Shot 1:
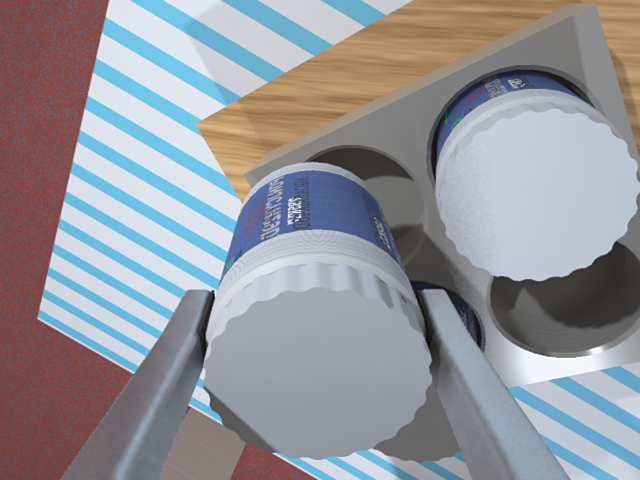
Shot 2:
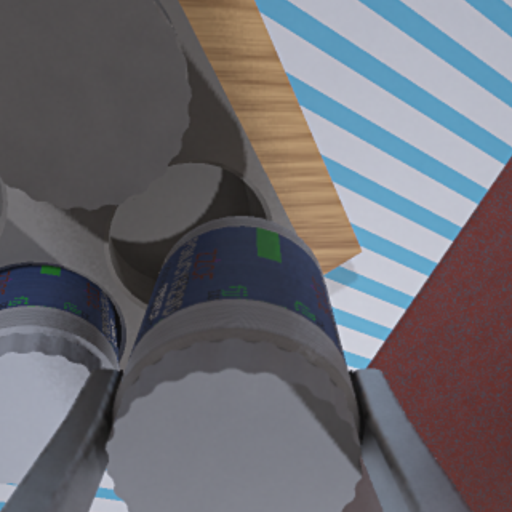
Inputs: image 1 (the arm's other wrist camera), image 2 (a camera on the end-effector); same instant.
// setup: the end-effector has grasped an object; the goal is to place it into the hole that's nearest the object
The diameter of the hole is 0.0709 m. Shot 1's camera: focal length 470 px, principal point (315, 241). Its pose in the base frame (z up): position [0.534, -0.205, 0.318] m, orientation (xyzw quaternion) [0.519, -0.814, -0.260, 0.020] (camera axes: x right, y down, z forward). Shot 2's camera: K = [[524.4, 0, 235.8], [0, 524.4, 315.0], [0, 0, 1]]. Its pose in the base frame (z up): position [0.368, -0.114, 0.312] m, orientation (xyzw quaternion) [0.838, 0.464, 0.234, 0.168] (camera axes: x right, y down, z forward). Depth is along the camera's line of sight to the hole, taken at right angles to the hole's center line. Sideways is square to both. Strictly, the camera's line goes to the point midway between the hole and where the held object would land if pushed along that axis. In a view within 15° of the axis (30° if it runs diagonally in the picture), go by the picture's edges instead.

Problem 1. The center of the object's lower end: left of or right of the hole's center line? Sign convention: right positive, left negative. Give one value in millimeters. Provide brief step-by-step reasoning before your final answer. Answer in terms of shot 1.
Leading end at (311, 231), hole at (353, 217)
Gap along the axis ≈ 35.1 mm
Pushed straight in, it lands at (328, 202)
Its miss has a component of 29.4 px left
Scale that way ≈ 1.97 px/mm
Offset = 29.4 / 1.97 = 14.9 mm
So: -14.9

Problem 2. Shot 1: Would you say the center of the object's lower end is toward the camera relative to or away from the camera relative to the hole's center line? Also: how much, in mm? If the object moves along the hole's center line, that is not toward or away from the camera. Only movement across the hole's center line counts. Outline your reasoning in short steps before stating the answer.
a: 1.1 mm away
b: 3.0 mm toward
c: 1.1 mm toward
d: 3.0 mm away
Shot 1: leading end at (311, 231), hole at (353, 217)
Shot 2: leading end at (241, 293), hole at (192, 245)
Let g be the gap along the axis, d the offset away from shot 1's camera, and s the offset to the right in shot 1
s ≈ -14.9 mm
In shot 1 it looks 13.0 mm out along the axis: 0.43 g + 0.9 d + 0.07 s = 13.0
In shot 2 it looks 24.5 mm out along the axis: 0.42 g - 0.68 d - 0.61 s = 24.5
Solving: g = 34.9 mm, d = -1.1 mm
So: c

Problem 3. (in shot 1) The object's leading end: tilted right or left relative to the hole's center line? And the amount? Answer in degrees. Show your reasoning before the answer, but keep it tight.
Leading end at (311, 231)
50 mm back along its center line: (314, 295)
If it were straight, that would be at (276, 291)
The difference has a component of 35.3 px right
At about 2.85 px/mm, that's 35.3 / 2.85 = 12.4 mm
Its back end leans asin(12.4 / 50) = 14° that way, so its leading end points left
So: Left, 14°
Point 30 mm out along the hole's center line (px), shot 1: (342, 243)
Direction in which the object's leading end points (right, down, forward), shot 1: [-0.03, -0.46, 0.89]
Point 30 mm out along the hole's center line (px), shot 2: (205, 275)
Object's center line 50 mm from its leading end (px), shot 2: (237, 369)
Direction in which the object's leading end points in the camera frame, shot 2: [0.03, -0.51, 0.86]
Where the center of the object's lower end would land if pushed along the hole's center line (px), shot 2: (222, 257)

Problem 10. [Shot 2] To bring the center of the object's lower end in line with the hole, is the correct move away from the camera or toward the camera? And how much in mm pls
Toward, 11.4 mm

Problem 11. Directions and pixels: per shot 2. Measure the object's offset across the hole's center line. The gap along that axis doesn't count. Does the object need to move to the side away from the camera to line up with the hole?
No
